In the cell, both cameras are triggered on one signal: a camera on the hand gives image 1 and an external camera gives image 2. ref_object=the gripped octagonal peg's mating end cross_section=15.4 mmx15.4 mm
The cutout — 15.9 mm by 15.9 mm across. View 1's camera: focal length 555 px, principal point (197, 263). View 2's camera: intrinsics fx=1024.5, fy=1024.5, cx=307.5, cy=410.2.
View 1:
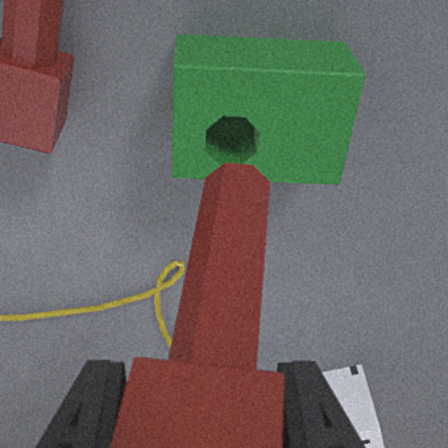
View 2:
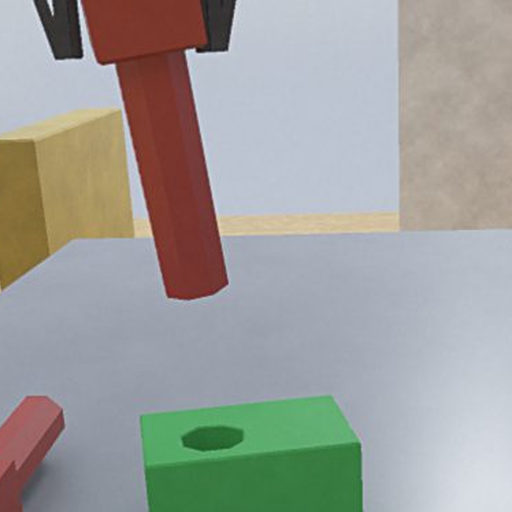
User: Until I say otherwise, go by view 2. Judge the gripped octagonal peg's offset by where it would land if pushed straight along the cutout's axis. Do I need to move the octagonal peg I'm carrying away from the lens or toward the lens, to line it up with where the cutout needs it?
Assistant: I need to move it toward the lens.

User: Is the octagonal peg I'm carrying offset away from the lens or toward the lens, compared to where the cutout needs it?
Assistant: It's offset away from the lens.

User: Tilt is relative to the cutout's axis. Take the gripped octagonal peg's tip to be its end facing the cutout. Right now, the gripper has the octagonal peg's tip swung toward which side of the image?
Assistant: Right

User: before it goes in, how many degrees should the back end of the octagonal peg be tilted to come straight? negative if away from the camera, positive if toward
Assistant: -8°
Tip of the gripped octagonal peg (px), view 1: (237, 190)
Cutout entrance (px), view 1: (231, 142)
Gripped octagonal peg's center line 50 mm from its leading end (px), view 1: (213, 364)
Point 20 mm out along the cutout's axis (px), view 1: (234, 175)
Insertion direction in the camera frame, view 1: [0.01, -0.62, 0.78]
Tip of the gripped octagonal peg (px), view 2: (196, 286)
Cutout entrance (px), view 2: (213, 437)
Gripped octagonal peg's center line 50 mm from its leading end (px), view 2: (154, 80)
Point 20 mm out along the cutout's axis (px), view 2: (207, 363)
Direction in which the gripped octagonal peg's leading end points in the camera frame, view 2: [0.13, 0.85, 0.51]
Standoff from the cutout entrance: 0.038 m
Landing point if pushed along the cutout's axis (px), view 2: (208, 428)
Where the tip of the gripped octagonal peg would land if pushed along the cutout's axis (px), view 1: (231, 122)

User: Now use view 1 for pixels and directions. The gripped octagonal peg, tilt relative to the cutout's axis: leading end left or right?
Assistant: Right

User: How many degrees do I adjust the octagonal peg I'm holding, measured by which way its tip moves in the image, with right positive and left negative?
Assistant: -8°
